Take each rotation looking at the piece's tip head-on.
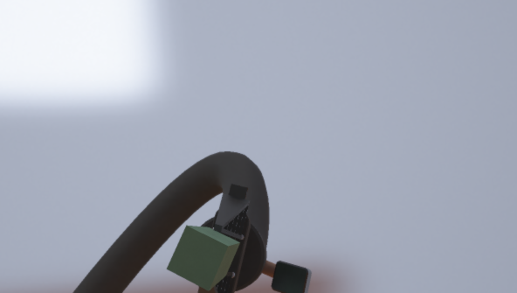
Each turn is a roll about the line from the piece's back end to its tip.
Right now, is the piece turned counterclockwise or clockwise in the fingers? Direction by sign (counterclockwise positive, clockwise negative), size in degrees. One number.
-10
